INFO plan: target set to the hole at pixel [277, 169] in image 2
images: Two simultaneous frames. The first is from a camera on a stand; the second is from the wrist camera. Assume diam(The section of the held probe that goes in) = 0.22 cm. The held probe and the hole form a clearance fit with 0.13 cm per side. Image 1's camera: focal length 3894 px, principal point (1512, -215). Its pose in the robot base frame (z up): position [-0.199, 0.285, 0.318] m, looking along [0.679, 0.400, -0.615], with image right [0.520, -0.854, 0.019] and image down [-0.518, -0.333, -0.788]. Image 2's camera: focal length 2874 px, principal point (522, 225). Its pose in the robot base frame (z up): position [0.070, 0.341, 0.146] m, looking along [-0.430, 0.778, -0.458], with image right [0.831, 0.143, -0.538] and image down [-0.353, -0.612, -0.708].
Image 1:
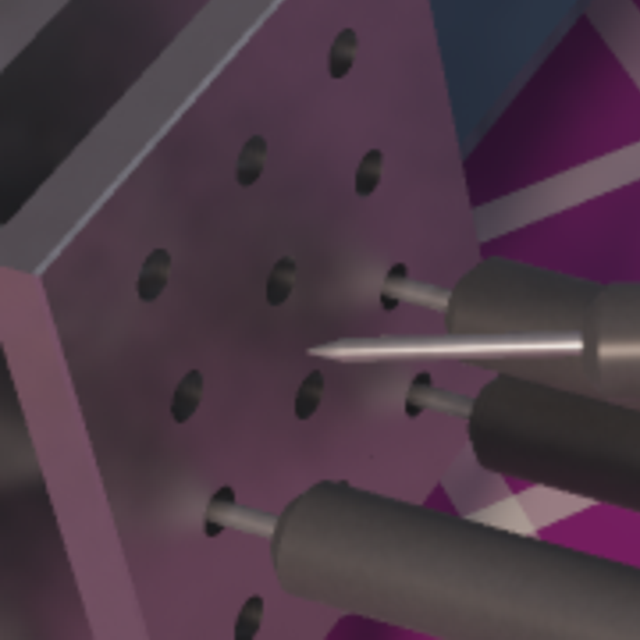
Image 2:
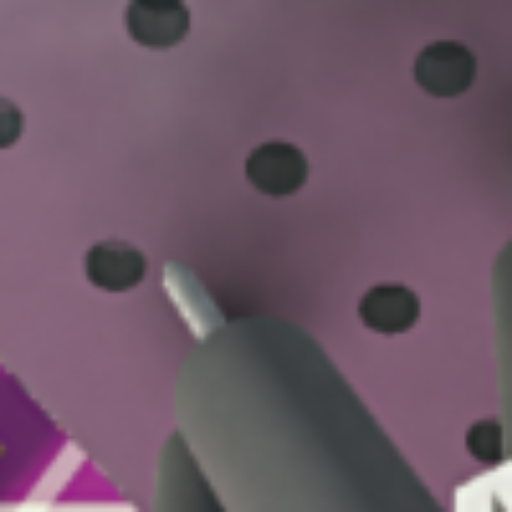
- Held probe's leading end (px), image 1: (308, 351)
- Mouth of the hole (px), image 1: (281, 281)
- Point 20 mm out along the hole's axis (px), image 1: (473, 332)
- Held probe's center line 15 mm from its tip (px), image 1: (476, 346)
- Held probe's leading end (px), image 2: (168, 263)
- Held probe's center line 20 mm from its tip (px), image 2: (229, 355)
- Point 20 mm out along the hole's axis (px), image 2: (270, 311)
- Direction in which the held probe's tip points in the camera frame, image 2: [-0.32, -0.30, 0.90]
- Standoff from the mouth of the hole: 8 mm
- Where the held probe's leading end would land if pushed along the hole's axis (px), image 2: (174, 205)
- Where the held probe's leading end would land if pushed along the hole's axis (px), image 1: (227, 329)
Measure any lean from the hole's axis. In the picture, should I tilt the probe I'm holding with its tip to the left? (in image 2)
No
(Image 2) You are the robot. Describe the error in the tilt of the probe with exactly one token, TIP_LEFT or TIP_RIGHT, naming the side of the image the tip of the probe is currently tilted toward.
TIP_LEFT
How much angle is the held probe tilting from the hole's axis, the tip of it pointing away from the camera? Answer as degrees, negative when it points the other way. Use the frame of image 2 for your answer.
14.2
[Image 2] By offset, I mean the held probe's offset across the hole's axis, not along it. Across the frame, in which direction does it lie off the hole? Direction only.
left
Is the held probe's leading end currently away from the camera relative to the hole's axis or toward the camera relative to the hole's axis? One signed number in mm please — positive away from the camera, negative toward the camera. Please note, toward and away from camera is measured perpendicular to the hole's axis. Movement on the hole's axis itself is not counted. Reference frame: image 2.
4
